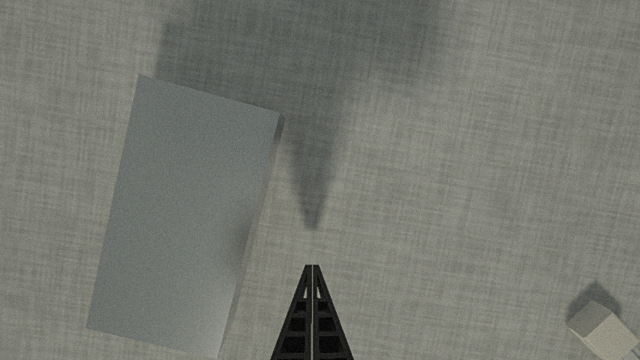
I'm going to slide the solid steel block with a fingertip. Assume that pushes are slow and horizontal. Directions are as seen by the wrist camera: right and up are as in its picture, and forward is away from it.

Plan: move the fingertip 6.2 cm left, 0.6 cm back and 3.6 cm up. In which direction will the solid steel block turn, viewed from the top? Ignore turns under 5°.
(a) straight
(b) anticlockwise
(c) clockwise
b
